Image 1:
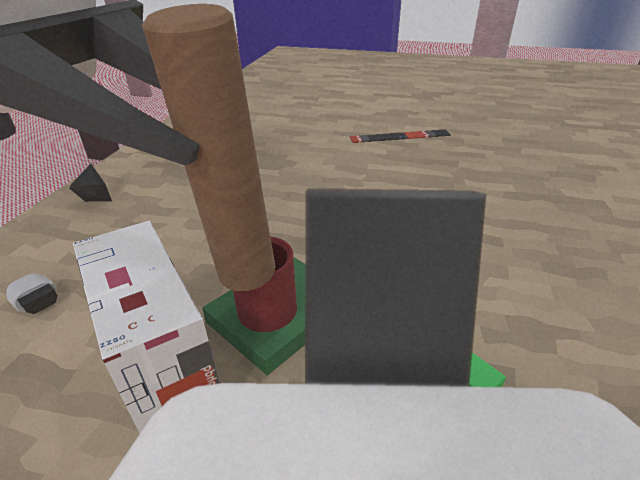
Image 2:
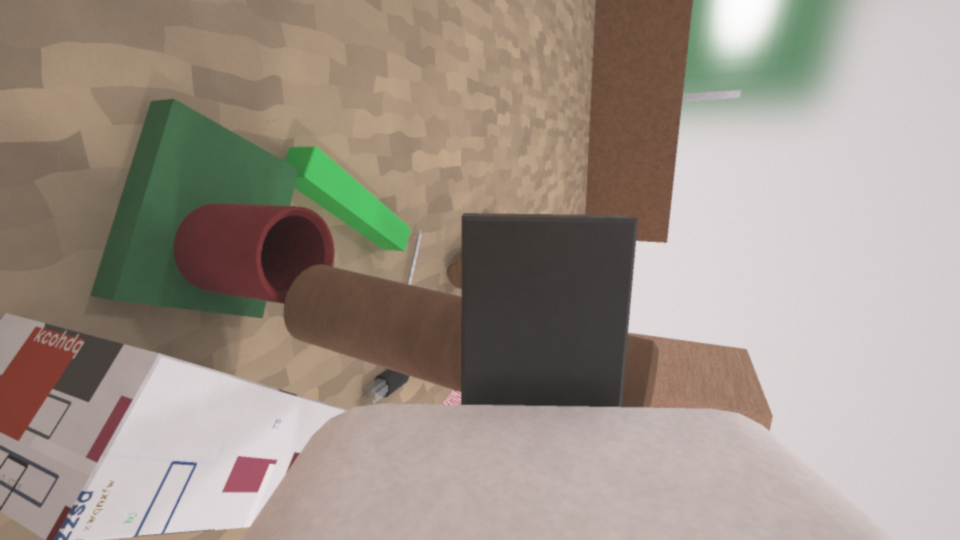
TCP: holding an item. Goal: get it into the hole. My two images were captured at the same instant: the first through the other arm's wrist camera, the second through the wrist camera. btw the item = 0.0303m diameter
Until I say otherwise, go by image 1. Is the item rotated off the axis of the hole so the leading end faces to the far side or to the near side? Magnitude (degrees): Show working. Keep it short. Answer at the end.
Leading end at [247, 272]
50 mm back along its center line: [229, 194]
If it were straight, that would be at [234, 189]
The difference has a component of 4.3 px to the near side
At about 1.07 px/mm, that's 4.3 / 1.07 = 4.0 mm
Its tail end leans asin(4.0 / 50) = 5° that way, so its leading end points to the far side
Answer: far side, 5 degrees
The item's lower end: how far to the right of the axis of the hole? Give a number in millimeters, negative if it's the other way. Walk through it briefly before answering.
Leading end at [247, 272], hole at [260, 254]
Gap along the axis ≈ 2.4 mm
Pushed straight in, it lands at [247, 275]
Its miss has a component of 15.3 px left
Scale that way ≈ 1.84 px/mm
Offset = 15.3 / 1.84 = 8.3 mm
Answer: -8.3
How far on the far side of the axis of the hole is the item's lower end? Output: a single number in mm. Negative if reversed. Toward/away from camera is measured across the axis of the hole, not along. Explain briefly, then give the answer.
Image 1: leading end at [247, 272], hole at [260, 254]
Image 2: leading end at [311, 301], hole at [299, 256]
Let g be the gap along the axis, d the offset away from image 1's camera, and s the offset to the right in image 1
s ≈ -8.3 mm
In image 1 it looks -8.2 mm out along the axis: 0.79 g + 0.61 d + 0.01 s = -8.2
In image 2 it looks 6.0 mm out along the axis: 0.7 g - 0.52 d + 0.5 s = 6.0
Solving: g = 2.4 mm, d = -16.4 mm
Answer: -16.4
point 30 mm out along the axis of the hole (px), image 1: [254, 210]
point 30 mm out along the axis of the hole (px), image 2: [364, 262]
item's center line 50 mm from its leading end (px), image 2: [422, 332]
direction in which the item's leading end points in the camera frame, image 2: [-0.92, -0.18, 0.36]
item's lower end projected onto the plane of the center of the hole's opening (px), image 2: [306, 301]
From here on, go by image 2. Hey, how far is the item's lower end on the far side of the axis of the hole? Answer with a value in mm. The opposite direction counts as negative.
7.2
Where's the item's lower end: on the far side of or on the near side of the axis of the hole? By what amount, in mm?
far side, 7.2 mm
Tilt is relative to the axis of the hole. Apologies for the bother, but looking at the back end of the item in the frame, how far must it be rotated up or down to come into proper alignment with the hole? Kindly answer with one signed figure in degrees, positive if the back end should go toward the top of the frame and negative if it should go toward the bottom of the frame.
+5°
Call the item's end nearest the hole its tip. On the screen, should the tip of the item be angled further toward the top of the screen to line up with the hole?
No
